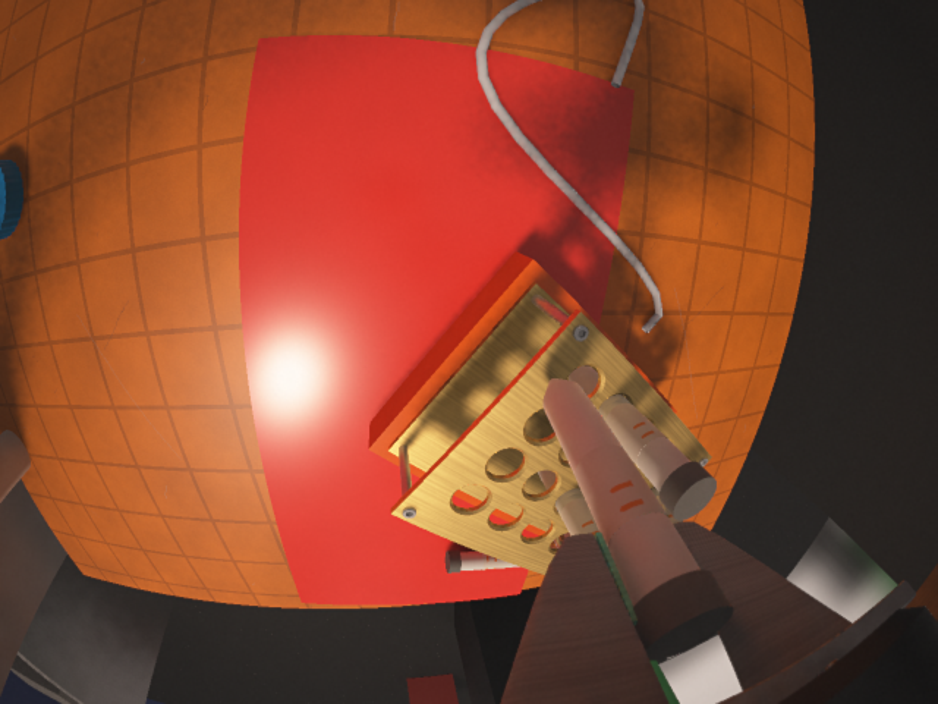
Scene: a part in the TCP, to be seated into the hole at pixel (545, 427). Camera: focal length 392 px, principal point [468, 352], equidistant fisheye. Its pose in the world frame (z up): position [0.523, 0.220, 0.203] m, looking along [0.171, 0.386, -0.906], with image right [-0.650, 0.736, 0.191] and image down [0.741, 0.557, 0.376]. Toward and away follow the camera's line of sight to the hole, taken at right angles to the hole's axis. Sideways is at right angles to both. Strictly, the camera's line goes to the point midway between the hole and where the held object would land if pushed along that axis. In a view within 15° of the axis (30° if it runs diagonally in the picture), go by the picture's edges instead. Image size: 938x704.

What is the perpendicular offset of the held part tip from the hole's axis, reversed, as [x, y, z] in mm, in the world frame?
[15.7, 12.1, 0.0]
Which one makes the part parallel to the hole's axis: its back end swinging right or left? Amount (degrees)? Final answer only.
Right, 5°
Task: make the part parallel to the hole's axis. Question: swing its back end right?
Yes
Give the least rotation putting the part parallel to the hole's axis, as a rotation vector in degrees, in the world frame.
[-5, -4, 0]
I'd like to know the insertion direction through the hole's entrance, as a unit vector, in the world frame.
[0.00, 0.00, -1.00]
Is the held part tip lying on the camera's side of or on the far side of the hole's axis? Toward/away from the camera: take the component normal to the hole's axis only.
Camera's side
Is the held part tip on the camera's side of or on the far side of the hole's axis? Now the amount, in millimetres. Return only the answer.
Camera's side, 15.2 mm
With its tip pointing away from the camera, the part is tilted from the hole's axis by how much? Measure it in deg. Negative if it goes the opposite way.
+4
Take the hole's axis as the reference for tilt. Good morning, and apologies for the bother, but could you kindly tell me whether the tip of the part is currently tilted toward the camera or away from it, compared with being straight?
Away
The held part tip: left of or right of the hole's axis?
Right
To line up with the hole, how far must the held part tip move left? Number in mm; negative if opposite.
+12.6
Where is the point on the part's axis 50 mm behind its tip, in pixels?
[601, 466]
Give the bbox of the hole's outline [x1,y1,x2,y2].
[526, 409, 563, 443]
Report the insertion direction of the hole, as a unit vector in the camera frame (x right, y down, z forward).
[-0.19, -0.38, 0.91]
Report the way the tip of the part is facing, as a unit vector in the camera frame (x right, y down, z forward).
[-0.07, -0.38, 0.92]
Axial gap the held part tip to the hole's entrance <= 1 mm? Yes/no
Yes
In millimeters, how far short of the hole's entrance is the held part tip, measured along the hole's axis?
0.4 mm
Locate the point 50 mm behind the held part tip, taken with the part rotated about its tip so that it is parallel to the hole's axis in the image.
[621, 464]
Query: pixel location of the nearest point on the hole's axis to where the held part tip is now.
[545, 427]
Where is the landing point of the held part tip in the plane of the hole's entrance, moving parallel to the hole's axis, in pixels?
[553, 382]
